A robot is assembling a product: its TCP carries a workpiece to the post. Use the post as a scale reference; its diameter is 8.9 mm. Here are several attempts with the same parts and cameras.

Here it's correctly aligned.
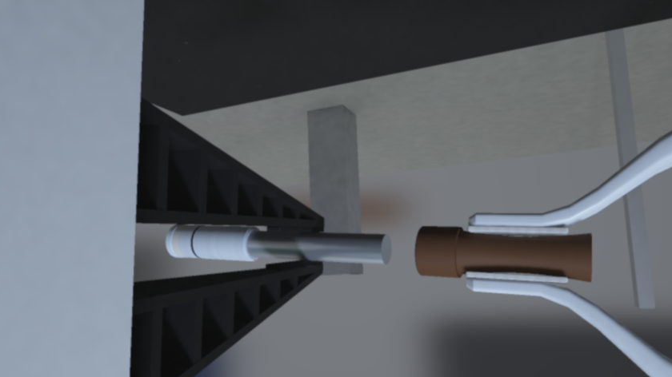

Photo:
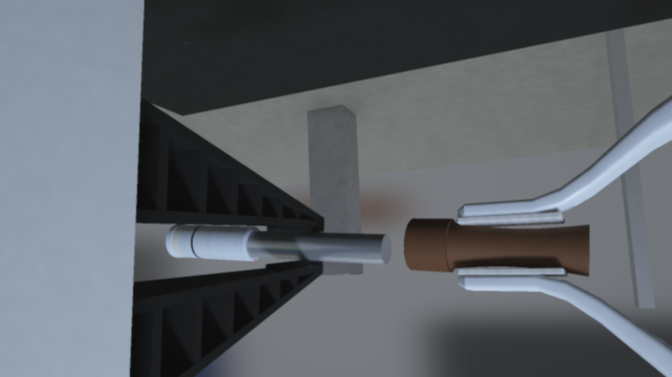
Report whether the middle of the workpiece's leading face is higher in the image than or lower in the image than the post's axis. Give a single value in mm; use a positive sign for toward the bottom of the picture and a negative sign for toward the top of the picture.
-1.7

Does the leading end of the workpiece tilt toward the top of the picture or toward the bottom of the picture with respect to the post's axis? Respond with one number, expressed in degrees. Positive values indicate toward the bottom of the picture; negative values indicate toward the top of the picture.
0

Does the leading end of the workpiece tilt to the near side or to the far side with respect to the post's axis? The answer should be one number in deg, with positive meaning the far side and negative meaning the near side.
2

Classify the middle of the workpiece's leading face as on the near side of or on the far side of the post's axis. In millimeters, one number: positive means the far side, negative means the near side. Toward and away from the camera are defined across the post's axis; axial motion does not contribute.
-7.3
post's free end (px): (386, 249)
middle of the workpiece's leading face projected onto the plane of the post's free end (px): (377, 242)

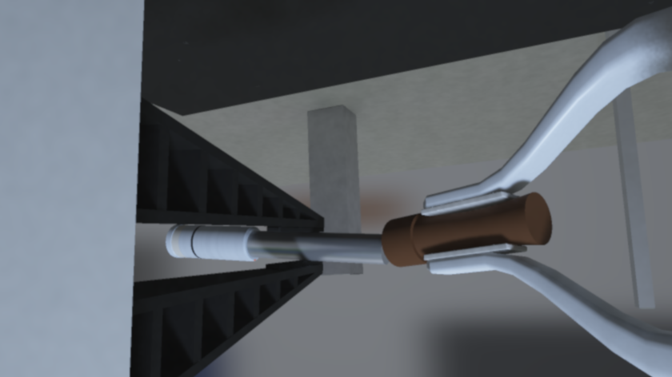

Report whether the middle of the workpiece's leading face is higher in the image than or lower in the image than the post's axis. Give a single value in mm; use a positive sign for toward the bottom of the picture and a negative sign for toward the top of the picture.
-2.0

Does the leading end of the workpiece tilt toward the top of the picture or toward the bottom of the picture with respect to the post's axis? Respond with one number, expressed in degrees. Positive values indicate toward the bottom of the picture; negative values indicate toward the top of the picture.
9

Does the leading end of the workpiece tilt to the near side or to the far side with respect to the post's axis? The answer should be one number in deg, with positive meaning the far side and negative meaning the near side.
24

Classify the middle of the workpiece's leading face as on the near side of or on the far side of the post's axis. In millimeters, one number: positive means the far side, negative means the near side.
-0.5
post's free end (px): (386, 249)
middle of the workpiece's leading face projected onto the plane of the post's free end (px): (386, 242)

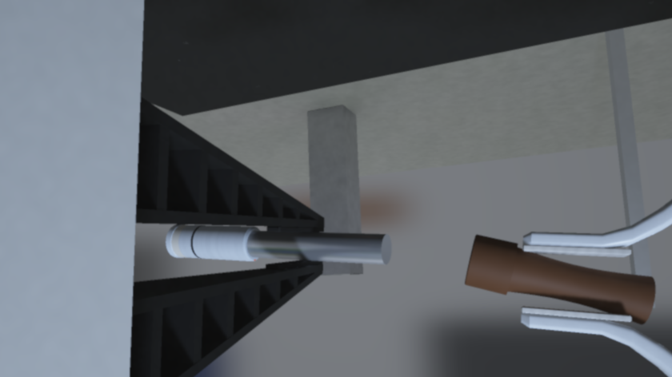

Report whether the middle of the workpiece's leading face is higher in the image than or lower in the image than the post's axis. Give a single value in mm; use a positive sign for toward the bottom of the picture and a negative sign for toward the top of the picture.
1.8

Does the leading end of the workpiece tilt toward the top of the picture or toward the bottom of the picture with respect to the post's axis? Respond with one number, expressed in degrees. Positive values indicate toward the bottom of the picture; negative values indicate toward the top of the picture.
-11

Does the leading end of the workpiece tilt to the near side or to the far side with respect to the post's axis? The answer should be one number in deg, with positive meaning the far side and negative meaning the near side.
-9

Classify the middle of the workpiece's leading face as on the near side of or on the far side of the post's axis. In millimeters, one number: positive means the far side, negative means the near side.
-0.2
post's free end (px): (386, 249)
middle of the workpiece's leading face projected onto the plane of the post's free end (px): (386, 255)

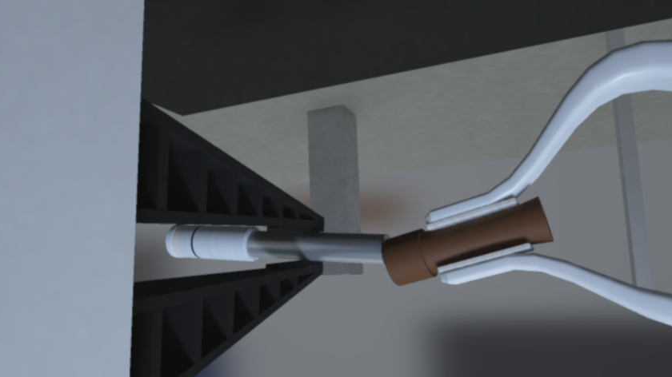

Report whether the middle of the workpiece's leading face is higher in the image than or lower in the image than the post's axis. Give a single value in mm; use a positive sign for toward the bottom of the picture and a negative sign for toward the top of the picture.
3.8

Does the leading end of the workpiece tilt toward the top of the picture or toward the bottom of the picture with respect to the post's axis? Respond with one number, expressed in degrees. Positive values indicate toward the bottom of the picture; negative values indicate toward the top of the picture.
18

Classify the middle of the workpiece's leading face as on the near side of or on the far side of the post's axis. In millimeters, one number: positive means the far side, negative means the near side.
-0.2
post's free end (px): (386, 249)
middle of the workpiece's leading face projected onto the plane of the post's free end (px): (385, 262)

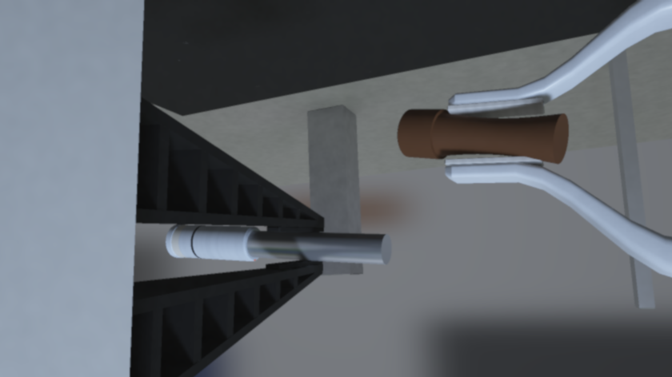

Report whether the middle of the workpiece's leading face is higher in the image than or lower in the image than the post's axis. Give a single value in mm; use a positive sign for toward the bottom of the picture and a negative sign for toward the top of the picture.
-33.9

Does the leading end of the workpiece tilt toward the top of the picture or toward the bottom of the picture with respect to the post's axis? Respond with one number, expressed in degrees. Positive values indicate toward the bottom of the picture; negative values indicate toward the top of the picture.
-7

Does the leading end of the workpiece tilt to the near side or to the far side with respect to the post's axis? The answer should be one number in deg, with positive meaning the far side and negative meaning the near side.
14

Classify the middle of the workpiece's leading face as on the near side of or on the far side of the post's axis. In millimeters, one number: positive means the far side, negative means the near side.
6.5
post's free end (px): (386, 249)
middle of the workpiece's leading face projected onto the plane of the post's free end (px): (393, 134)

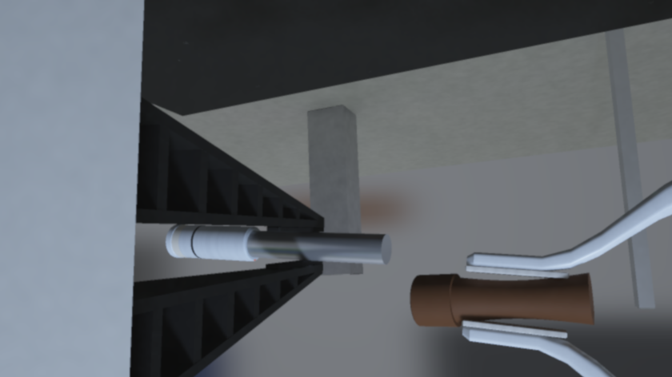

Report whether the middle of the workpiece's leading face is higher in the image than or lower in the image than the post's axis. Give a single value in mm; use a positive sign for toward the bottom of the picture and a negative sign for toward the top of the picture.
13.8

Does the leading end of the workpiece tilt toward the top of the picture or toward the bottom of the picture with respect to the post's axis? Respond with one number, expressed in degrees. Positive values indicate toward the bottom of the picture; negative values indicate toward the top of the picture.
5

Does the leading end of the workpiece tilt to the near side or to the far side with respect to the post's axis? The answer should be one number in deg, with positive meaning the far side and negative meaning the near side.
5

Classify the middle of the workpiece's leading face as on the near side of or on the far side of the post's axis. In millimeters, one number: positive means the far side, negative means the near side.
-1.3
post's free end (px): (386, 249)
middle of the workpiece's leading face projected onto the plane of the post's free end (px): (382, 297)

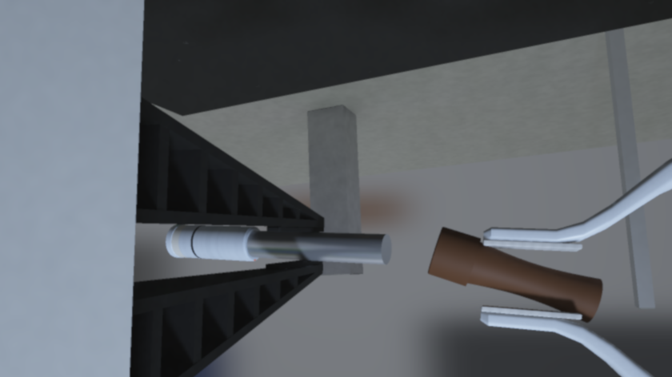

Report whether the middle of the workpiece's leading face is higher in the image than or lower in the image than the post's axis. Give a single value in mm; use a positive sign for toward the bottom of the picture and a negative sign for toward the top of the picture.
-0.4

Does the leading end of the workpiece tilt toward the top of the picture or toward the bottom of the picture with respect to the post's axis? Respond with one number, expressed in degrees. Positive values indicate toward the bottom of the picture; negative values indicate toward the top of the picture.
-16

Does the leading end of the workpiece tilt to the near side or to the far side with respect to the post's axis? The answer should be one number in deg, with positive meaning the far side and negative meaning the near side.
-13

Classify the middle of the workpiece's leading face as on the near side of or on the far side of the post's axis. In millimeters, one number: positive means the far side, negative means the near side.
1.3
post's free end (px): (386, 249)
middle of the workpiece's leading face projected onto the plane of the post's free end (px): (388, 248)
